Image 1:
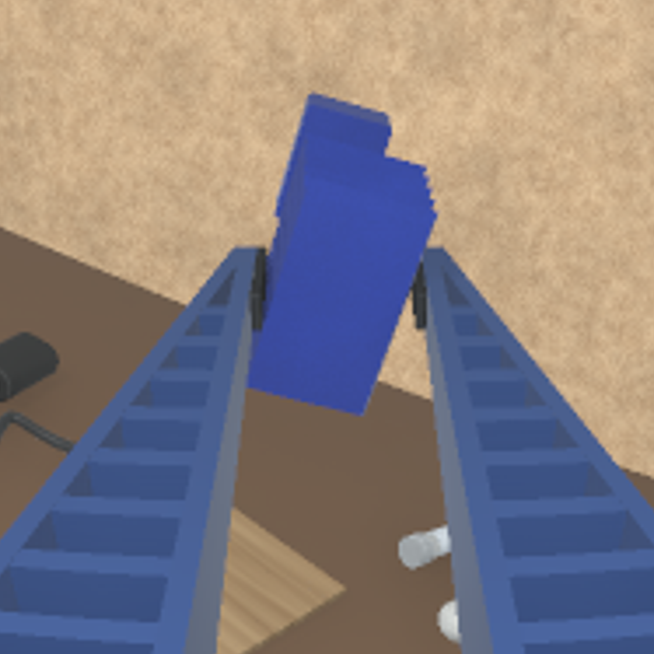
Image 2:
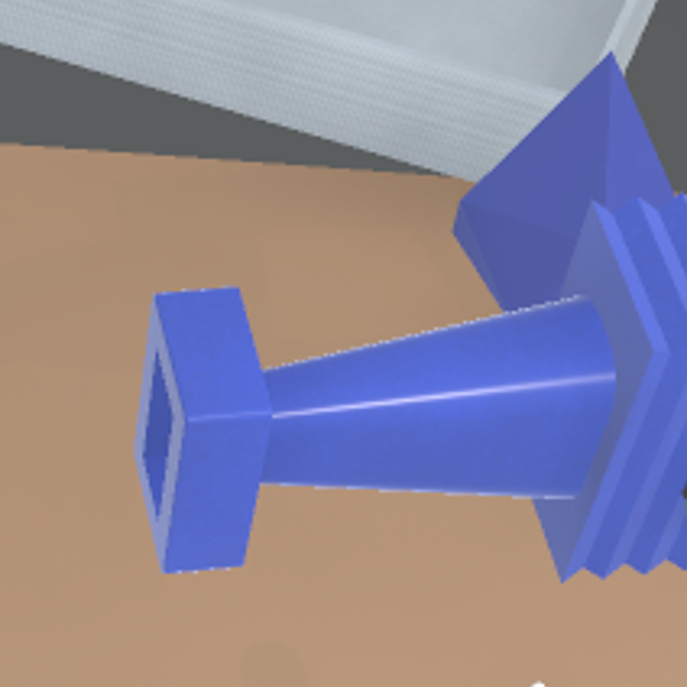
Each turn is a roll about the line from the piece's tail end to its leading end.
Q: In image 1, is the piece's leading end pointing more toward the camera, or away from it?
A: away
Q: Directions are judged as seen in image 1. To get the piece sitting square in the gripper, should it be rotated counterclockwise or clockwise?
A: counterclockwise
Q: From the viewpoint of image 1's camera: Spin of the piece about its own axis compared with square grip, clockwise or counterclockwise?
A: clockwise
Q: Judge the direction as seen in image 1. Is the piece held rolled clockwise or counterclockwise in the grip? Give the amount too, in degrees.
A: 17 degrees clockwise
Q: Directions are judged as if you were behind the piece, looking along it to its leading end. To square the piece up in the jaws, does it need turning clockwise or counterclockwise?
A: counterclockwise
